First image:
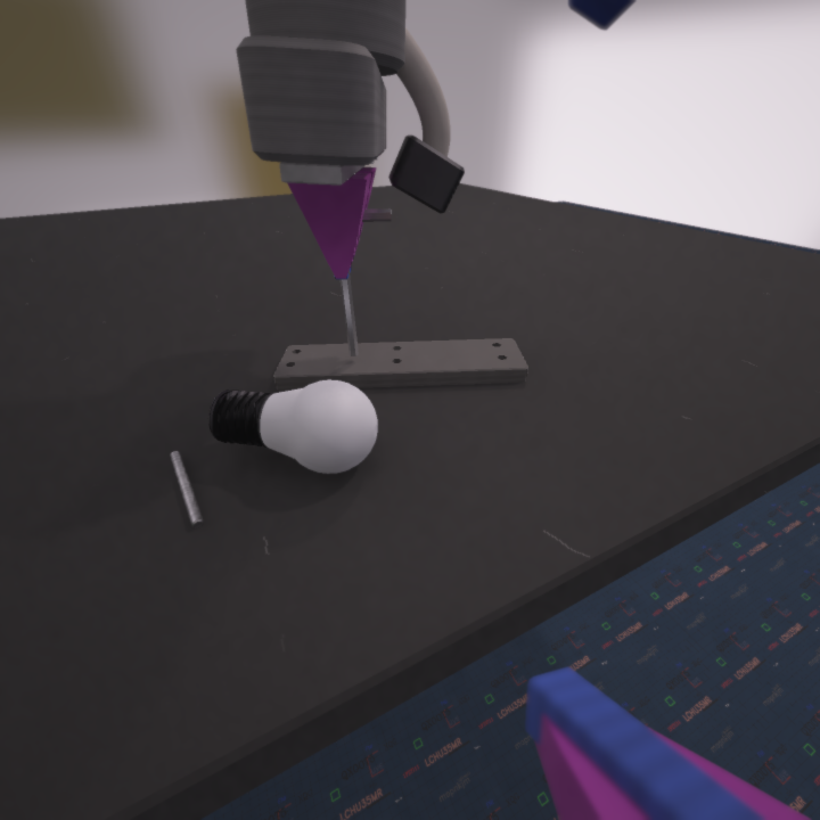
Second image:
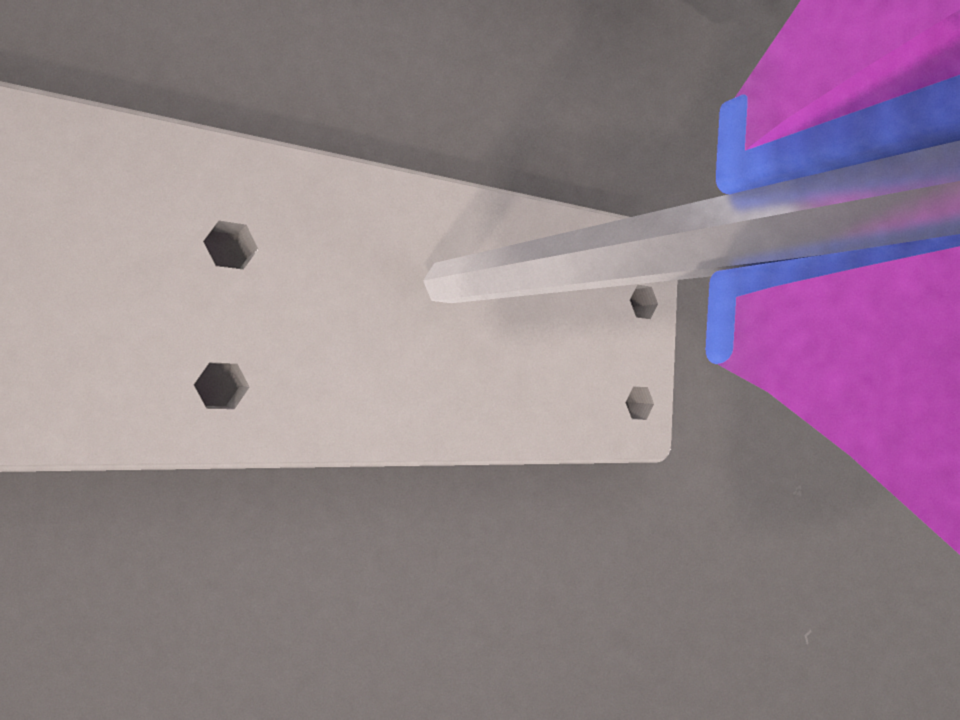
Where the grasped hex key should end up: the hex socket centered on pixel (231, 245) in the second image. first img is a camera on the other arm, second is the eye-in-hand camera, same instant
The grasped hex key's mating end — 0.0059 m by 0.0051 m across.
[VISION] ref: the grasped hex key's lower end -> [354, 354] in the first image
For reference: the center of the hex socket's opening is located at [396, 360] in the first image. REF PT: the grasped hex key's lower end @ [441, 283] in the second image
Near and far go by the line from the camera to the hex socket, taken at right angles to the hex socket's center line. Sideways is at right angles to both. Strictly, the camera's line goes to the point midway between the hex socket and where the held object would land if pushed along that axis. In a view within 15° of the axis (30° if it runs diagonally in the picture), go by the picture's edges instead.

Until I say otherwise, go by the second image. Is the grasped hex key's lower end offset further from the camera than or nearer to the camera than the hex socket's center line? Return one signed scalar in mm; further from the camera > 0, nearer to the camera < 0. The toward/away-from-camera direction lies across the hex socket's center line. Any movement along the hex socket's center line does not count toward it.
22.3
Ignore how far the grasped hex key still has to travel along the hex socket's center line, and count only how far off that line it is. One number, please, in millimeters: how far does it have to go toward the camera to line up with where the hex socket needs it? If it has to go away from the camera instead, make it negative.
+22.3 mm
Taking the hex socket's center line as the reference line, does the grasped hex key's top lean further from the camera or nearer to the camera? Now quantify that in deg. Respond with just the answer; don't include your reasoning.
1° nearer
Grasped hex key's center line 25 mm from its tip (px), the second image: [545, 266]
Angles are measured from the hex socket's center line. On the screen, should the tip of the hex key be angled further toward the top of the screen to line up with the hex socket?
No
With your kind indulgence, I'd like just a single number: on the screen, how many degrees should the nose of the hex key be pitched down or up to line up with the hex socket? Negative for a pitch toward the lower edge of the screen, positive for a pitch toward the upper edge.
-2°
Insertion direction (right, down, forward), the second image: [-0.48, 0.01, 0.88]
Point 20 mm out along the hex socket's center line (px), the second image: [264, 212]
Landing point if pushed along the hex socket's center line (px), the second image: [429, 286]
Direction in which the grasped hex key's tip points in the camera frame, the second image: [-0.48, -0.03, 0.88]
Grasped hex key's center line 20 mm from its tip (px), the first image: [350, 324]
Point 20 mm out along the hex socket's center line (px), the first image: [395, 331]
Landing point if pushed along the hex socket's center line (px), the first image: [354, 360]
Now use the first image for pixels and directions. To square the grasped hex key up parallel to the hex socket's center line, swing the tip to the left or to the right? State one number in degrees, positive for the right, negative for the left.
0
